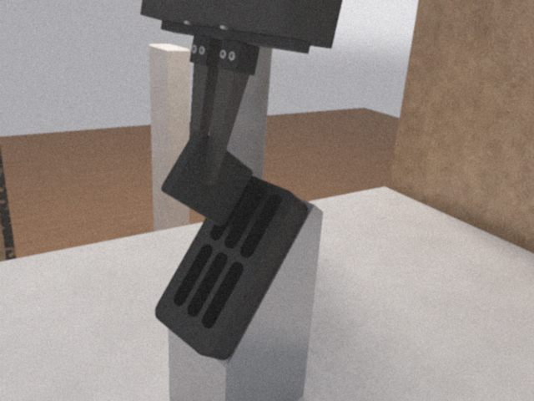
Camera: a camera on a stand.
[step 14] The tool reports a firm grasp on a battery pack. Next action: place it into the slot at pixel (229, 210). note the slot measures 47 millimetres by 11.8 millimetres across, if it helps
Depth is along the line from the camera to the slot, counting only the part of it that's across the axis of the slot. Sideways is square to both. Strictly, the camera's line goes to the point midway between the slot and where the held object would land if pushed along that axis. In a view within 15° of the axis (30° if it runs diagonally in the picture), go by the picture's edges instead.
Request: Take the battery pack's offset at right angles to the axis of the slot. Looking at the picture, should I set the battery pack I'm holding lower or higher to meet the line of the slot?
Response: lower
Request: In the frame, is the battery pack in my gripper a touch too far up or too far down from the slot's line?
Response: up
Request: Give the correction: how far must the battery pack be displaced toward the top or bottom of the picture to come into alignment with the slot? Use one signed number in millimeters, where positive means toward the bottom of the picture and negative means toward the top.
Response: +9.6 mm
